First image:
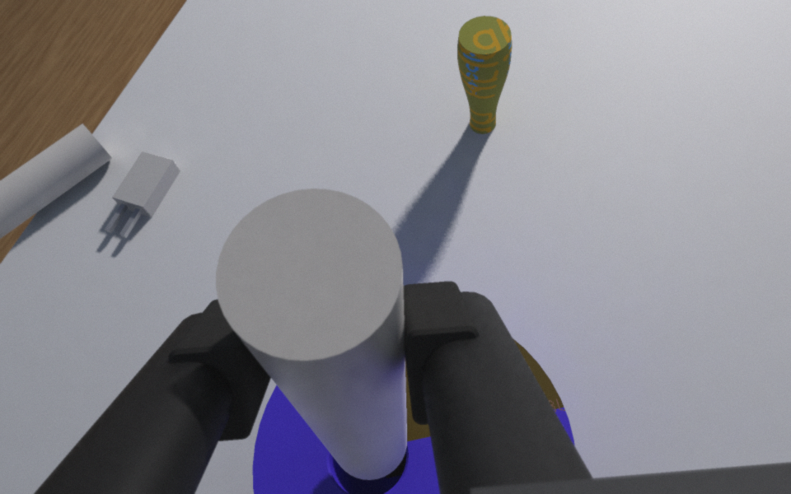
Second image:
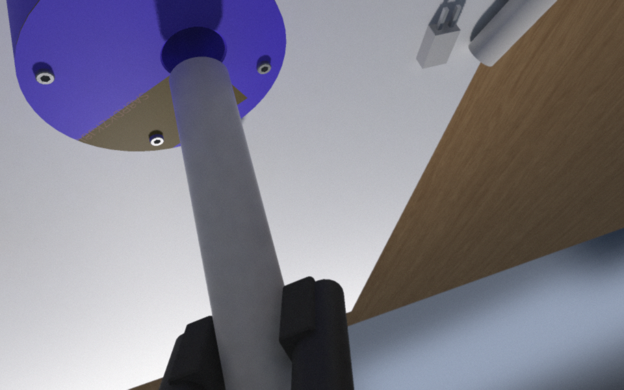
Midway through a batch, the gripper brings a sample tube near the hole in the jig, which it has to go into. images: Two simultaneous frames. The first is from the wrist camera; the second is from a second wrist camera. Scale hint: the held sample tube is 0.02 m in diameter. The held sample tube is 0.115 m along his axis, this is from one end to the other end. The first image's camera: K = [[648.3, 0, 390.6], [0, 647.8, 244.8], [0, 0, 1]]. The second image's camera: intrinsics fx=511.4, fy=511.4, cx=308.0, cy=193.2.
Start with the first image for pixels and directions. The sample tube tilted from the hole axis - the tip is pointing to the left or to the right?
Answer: Left
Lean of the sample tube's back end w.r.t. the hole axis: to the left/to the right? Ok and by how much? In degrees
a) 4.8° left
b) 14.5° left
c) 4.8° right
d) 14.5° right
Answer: c
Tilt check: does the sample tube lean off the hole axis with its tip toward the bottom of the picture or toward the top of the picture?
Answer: Up
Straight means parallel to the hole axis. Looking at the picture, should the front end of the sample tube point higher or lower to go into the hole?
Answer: lower
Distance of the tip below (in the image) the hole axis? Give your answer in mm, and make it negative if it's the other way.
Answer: -3
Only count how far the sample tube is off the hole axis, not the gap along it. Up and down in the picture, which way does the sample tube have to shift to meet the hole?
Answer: Down
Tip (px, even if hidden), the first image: [369, 440]
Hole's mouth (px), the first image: [367, 455]
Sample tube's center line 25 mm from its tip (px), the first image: [363, 423]
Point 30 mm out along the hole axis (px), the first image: [349, 433]
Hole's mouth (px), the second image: [194, 53]
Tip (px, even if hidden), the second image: [199, 77]
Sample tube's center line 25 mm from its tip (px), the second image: [212, 134]
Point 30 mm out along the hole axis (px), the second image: [218, 120]
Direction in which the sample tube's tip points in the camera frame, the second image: [-0.27, -0.84, 0.48]
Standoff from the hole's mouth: 8 mm
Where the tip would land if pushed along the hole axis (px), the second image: [193, 60]
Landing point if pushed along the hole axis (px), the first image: [373, 446]
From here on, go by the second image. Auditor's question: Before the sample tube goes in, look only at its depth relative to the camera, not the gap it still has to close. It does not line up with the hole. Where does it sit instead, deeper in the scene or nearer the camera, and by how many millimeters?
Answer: Deeper in the scene, 3 mm
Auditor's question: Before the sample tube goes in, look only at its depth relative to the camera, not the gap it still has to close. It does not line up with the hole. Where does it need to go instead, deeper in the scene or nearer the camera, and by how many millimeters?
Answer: Nearer the camera, 3 mm
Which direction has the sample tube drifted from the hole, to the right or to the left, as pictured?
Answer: It has drifted to the left.
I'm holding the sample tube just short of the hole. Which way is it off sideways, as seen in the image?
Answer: Left.
